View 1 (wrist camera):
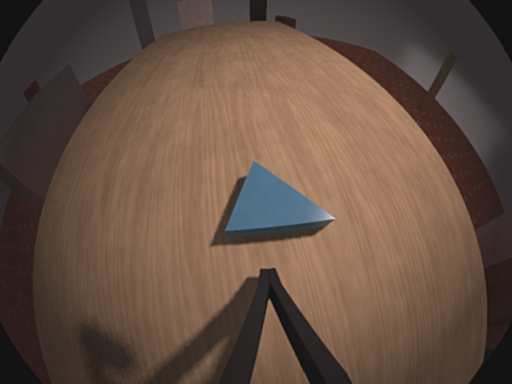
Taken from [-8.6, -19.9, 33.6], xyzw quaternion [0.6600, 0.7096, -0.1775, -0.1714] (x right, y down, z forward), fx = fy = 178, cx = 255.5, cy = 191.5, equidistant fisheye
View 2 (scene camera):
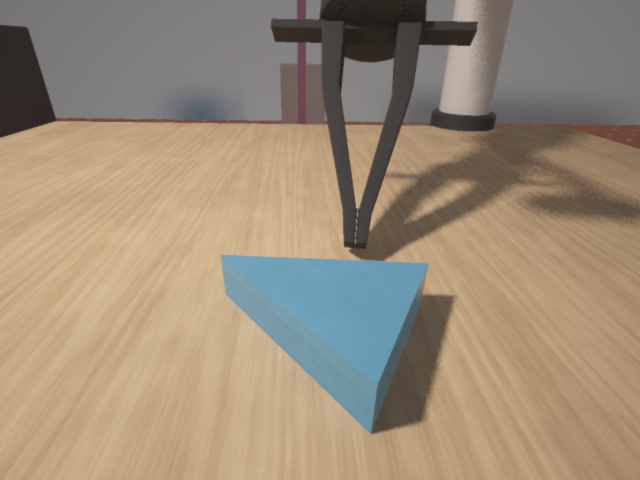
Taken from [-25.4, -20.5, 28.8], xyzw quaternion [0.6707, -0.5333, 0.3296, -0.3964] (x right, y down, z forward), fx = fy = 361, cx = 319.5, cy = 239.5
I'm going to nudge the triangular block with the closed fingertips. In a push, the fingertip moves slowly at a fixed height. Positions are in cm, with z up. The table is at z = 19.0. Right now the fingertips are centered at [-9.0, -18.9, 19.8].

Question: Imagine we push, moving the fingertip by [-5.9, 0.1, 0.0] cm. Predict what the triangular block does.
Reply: It slides along with almost no turn.

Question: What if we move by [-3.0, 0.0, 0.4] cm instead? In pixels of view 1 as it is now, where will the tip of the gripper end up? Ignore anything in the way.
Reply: [270, 238]
